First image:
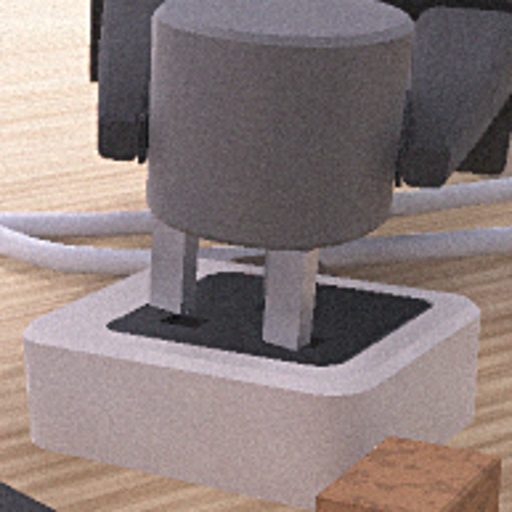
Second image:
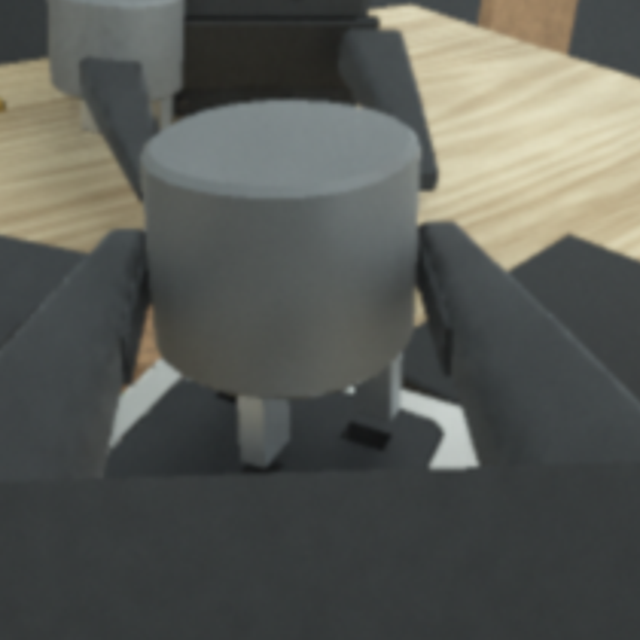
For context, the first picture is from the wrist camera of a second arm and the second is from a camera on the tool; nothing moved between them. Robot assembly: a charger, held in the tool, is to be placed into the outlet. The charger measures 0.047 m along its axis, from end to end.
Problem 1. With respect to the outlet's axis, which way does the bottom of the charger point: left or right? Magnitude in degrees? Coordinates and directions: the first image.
5 deg left
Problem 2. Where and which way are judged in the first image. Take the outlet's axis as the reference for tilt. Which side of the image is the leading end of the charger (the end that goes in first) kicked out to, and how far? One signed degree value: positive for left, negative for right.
5°
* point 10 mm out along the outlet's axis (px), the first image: [270, 255]
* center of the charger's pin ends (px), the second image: [288, 426]
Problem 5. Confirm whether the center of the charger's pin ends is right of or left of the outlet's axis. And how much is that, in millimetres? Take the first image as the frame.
1.8 mm left
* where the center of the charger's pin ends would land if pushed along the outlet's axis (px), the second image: [287, 435]
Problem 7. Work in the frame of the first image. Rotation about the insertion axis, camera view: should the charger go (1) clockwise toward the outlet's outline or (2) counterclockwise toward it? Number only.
2
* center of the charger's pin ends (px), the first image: [259, 310]
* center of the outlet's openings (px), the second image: [277, 447]
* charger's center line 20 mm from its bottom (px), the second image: [285, 311]
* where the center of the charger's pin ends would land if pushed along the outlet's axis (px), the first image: [260, 320]
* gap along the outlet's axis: 1.7 mm
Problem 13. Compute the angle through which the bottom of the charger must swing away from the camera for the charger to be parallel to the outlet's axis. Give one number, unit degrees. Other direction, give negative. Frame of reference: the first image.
-4
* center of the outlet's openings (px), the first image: [271, 314]
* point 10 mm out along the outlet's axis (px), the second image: [282, 393]
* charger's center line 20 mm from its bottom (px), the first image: [270, 190]
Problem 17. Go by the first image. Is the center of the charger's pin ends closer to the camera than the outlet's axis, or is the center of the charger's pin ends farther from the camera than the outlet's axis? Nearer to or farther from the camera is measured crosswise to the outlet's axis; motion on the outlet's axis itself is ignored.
closer
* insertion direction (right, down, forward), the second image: [-0.08, 0.90, 0.42]
